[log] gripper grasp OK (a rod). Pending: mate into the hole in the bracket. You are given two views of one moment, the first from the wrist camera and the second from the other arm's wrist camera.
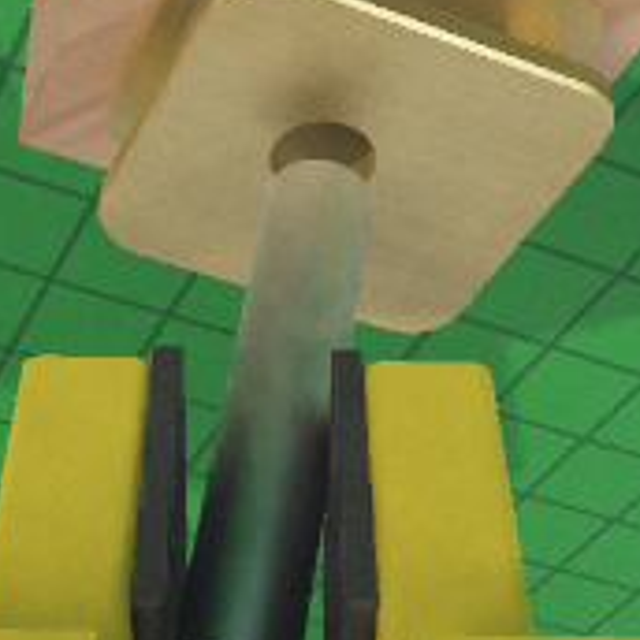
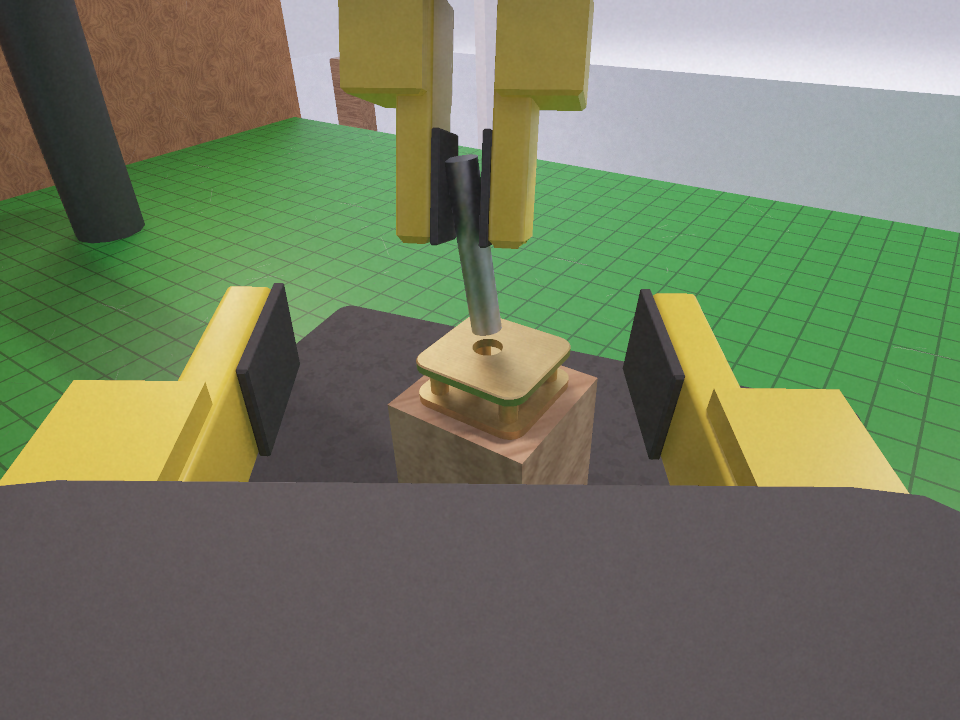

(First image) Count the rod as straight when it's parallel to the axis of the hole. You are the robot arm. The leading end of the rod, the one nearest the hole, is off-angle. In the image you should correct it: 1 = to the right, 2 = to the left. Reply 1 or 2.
2
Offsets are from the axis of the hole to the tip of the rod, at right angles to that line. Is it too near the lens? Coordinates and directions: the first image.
Yes
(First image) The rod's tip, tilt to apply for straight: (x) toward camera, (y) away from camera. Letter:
x
